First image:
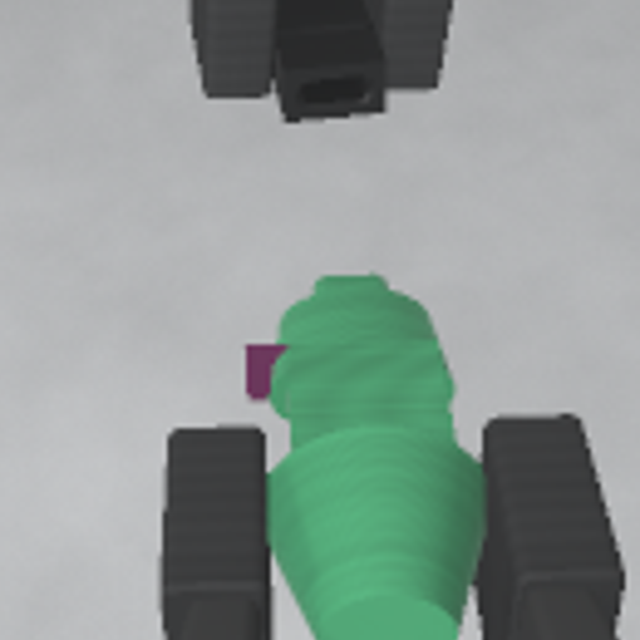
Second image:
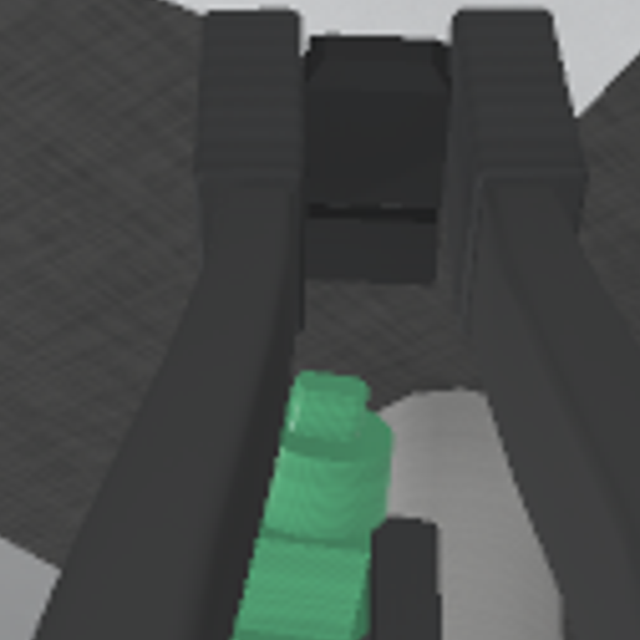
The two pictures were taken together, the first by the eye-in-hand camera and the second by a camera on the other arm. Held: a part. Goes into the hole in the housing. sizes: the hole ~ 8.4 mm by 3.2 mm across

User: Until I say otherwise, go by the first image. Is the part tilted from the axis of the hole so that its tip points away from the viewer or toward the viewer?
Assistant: Away
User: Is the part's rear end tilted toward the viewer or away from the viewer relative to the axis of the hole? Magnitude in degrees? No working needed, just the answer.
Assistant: Toward, 5.3°
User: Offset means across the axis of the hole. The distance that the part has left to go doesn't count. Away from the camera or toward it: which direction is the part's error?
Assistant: Away from the camera.
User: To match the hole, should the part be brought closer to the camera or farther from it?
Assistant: Closer
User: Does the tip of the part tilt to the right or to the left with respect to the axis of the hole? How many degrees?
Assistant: Right, 5.8°
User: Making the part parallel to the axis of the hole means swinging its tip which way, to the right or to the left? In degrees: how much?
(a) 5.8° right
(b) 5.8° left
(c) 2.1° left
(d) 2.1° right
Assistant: b
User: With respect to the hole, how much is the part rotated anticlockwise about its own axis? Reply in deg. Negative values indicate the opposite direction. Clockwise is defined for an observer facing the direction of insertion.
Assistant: 0.0
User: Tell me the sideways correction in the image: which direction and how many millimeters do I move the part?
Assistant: Right, 4.9 mm
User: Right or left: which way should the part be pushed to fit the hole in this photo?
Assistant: It should be pushed to the right.
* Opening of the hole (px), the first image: [335, 92]
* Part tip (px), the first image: [350, 285]
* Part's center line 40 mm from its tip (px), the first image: [378, 551]
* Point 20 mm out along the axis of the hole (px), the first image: [367, 188]
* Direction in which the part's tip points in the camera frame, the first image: [-0.01, -0.66, 0.75]
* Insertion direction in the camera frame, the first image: [-0.13, -0.69, 0.71]
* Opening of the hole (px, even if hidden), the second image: [368, 255]
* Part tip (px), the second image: [332, 384]
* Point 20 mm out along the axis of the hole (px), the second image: [361, 398]
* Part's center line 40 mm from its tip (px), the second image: [284, 615]
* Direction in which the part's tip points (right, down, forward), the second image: [0.13, -0.85, -0.52]
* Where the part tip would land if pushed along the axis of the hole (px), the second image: [338, 198]
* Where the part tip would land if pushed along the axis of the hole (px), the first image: [310, 149]
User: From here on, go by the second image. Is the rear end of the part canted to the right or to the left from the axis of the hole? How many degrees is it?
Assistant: Left, 7.0°
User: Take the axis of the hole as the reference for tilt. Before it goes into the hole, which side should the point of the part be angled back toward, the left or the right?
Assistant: It should be angled back toward the left.
